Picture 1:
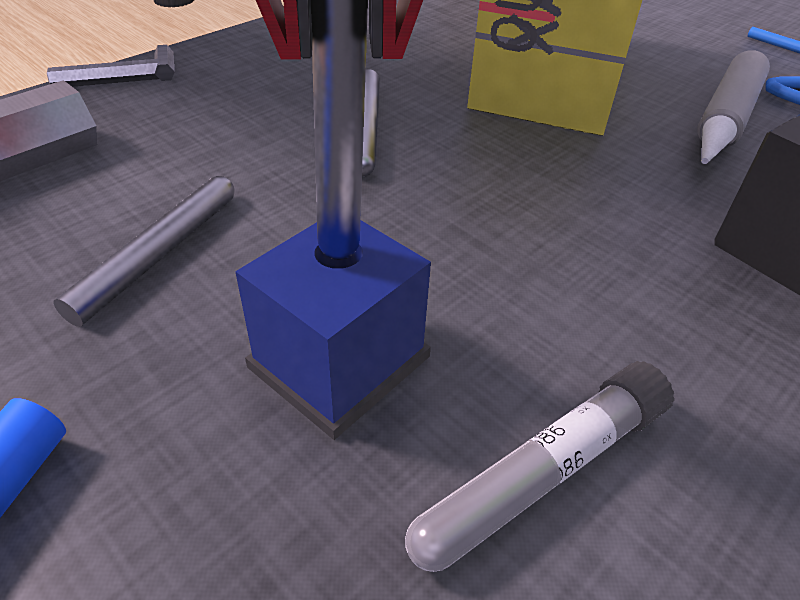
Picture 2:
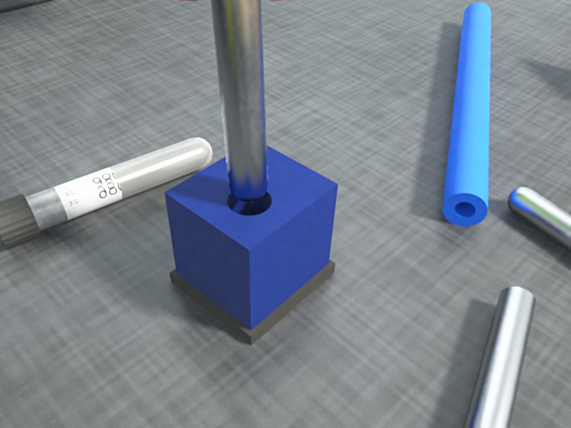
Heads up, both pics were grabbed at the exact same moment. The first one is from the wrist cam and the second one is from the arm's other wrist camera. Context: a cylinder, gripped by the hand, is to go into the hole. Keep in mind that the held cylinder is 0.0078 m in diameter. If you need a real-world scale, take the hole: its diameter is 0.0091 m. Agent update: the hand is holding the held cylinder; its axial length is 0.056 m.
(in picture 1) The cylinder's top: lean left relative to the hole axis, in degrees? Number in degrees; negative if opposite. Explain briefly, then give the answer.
Leading end at (338, 254)
30 mm back along its center line: (339, 106)
If it were straight, that would be at (331, 106)
The difference has a component of 7.4 px right
At about 6.53 px/mm, that's 7.4 / 6.53 = 1.1 mm
Its top leans asin(1.1 / 30) = 2° that way, so its leading end points left
=> -2

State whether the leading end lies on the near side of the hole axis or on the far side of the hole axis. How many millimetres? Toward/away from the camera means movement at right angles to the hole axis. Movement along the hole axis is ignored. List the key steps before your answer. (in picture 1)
Picture 1: leading end at (338, 254), hole at (338, 252)
Picture 2: leading end at (249, 197), hole at (249, 200)
Let g be the gap along the axis, d the offset away from picture 1's camera, and s the offset to the right in picture 1
s ≈ 0.0 mm
In picture 1 it looks -0.3 mm out along the axis: 0.76 g + 0.65 d = -0.3
In picture 2 it looks 0.6 mm out along the axis: 0.76 g - 0.65 d - 0.03 s = 0.6
Solving: g = 0.2 mm, d = -0.7 mm
=> near side, 0.7 mm
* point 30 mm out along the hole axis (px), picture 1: (331, 104)
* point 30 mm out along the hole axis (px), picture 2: (246, 62)
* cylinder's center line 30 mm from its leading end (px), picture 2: (240, 59)
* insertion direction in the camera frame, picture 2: [-0.03, 0.74, 0.67]
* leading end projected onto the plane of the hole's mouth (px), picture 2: (249, 198)
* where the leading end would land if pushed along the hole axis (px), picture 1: (338, 255)

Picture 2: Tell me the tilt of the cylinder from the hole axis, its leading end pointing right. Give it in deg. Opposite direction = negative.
2
